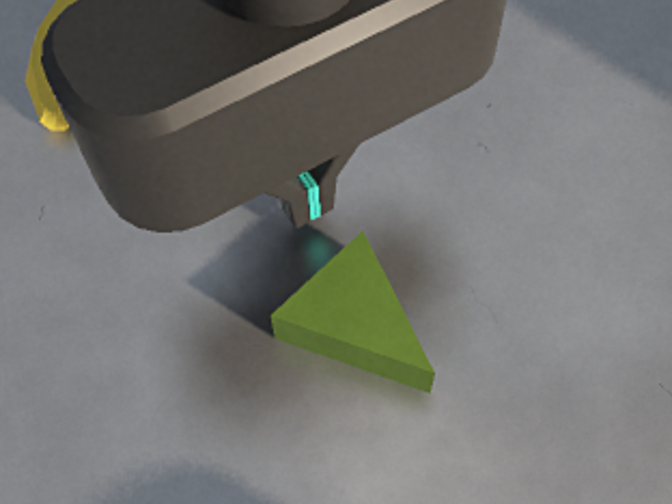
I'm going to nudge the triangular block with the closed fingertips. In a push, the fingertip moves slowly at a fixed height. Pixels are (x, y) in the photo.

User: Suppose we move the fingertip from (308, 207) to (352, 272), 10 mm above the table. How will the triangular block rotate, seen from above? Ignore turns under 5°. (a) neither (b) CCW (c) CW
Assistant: c
